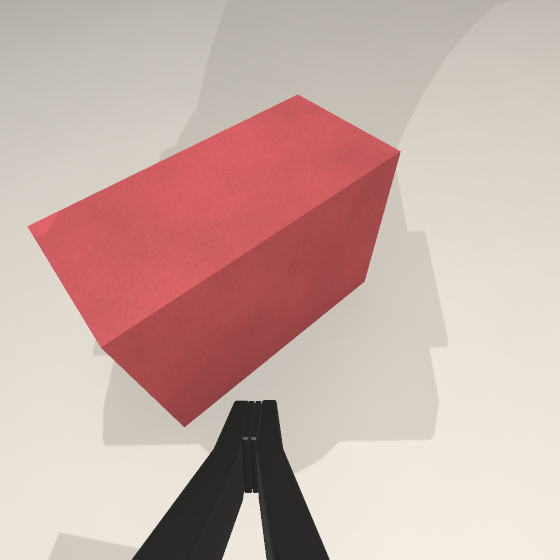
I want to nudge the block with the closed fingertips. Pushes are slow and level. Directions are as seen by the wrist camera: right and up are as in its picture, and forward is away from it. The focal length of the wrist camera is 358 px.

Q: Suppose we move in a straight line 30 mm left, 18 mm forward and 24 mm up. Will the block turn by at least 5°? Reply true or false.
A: true

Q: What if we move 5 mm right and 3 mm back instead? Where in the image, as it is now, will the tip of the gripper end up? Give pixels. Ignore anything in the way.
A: [272, 428]

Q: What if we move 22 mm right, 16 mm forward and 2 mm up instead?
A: [325, 397]

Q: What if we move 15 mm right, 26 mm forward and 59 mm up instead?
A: [302, 229]
